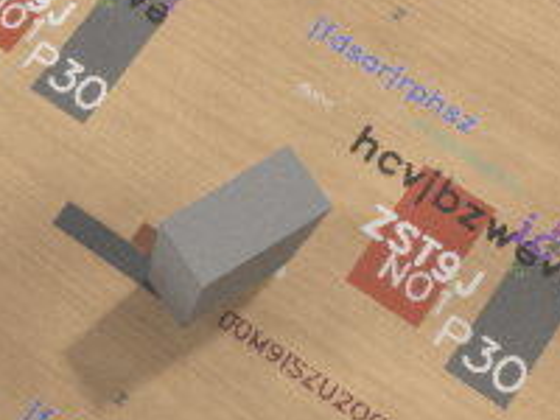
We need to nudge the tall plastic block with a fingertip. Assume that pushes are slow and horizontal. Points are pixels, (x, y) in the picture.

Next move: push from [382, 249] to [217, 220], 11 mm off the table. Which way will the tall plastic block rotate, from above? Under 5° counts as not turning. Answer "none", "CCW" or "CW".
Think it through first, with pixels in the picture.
In the picture, it goes mostly left.
The center of mass is at [230, 245]. Projected to the push's height, it's at [220, 262].
The push's line passes above the center of mass.
Pushing left, above the center of mass, turns it counterclockwise.
Answer: CCW
